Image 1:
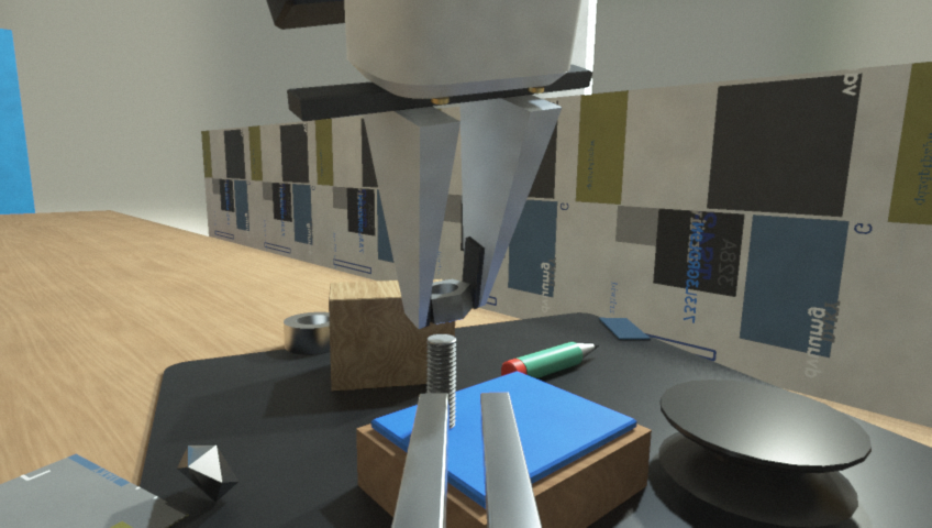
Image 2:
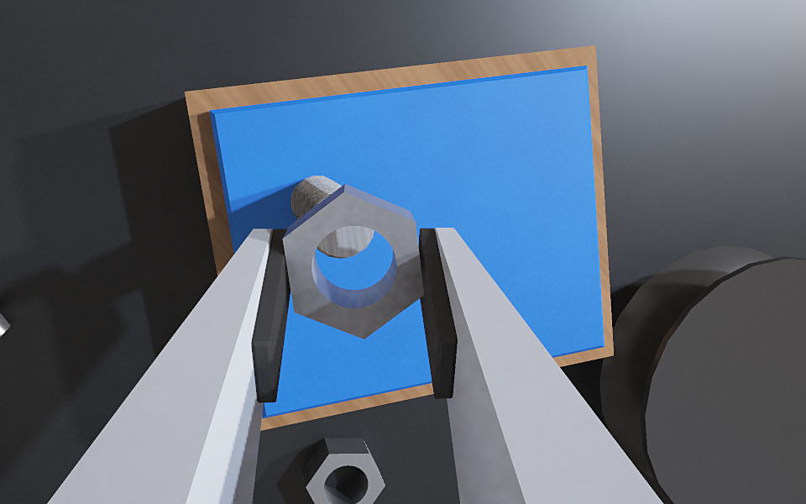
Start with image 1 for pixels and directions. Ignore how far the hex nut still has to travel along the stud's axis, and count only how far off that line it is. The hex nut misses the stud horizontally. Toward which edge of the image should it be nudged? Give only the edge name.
left

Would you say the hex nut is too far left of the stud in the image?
No

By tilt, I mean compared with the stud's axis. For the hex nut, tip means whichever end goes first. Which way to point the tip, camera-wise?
Toward the camera.

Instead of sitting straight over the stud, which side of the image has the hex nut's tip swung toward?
Right

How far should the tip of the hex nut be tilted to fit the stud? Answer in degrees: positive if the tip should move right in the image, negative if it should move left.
-7°

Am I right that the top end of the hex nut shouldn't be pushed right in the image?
No

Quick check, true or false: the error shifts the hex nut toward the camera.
True

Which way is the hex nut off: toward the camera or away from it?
Toward the camera, 2.2 mm.
